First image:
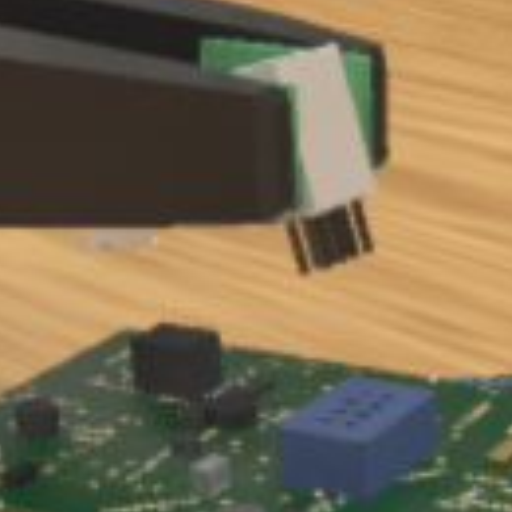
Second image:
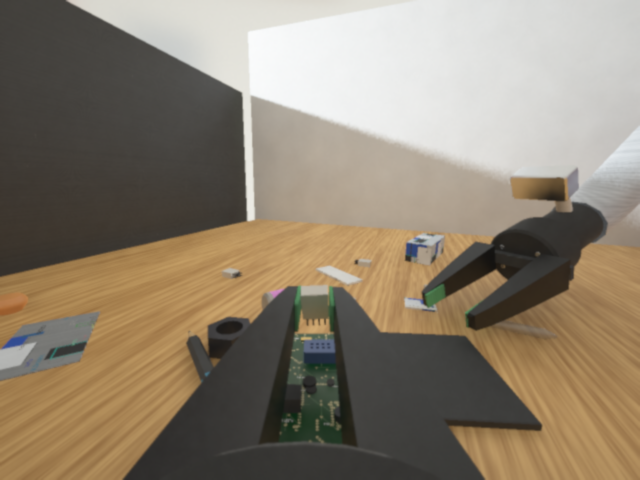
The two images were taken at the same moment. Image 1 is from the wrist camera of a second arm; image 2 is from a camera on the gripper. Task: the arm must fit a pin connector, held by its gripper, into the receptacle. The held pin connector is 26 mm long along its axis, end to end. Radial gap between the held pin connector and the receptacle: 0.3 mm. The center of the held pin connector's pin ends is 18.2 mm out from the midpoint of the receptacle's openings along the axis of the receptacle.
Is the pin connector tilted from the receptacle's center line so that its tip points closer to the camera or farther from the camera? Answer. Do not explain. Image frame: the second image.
farther
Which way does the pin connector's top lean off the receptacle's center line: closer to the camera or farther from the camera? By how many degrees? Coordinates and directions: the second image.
closer, 19 degrees
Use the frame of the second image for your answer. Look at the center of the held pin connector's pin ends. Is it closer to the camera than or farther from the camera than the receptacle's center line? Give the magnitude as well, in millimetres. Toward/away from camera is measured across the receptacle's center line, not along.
closer, 3.8 mm
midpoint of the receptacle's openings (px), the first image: [357, 407]
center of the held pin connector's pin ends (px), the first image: [337, 263]
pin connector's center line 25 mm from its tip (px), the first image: [281, 66]
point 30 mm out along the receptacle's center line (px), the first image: [349, 179]
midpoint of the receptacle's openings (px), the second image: [320, 345]
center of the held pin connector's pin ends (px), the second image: [316, 322]
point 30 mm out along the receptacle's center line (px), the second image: [321, 301]
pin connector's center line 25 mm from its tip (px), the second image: [314, 291]
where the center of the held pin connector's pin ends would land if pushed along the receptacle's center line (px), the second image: [316, 349]
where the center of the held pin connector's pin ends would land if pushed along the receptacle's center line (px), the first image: [342, 396]
